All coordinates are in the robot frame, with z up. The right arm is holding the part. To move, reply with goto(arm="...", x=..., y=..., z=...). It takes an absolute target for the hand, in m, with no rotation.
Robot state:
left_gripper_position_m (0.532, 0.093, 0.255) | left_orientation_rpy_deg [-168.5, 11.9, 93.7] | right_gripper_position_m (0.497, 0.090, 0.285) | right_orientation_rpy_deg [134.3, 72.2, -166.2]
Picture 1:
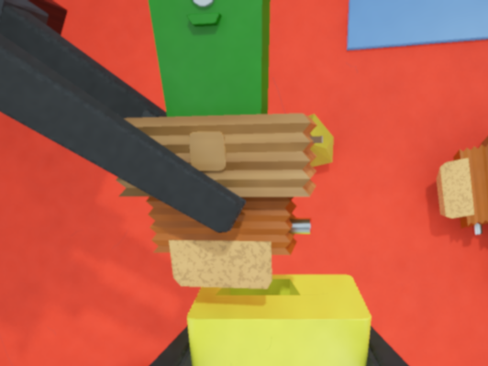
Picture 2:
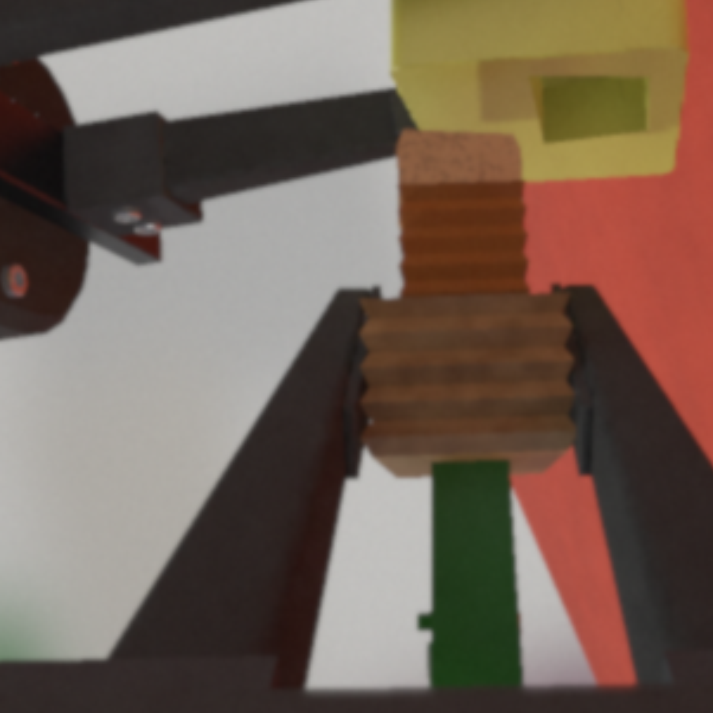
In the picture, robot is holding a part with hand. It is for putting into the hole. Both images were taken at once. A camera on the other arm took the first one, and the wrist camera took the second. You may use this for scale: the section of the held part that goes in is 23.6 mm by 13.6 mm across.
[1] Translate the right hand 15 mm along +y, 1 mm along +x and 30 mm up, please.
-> goto(arm="right", x=0.498, y=0.105, z=0.315)
